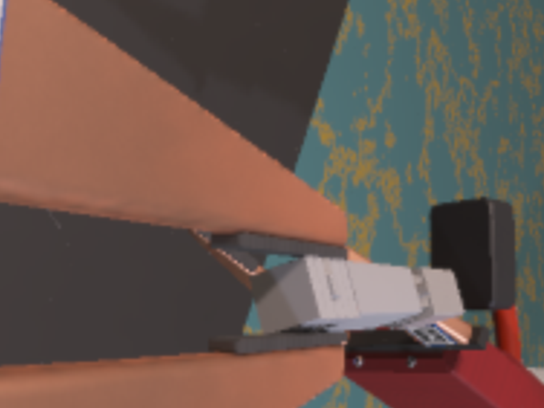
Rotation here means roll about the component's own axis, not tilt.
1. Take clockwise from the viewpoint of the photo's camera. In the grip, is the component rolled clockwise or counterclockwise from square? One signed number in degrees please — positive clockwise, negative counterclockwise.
-18
